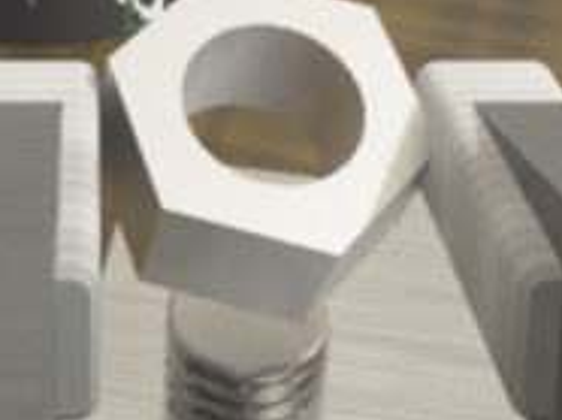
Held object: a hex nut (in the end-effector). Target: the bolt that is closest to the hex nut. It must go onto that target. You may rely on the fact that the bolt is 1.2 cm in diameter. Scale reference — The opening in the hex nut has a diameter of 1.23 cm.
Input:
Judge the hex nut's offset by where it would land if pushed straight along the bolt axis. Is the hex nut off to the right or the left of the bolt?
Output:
It's off to the left.
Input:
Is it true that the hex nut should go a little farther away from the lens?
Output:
No
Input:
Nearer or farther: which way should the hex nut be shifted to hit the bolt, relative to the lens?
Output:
Nearer
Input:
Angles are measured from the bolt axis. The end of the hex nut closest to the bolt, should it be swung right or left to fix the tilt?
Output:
It should be swung right.
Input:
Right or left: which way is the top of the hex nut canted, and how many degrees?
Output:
Right, 10 degrees
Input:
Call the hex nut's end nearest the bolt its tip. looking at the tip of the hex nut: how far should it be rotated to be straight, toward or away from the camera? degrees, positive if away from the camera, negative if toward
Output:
-20°
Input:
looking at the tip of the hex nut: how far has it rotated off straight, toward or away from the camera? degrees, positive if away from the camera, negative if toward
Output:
+20°
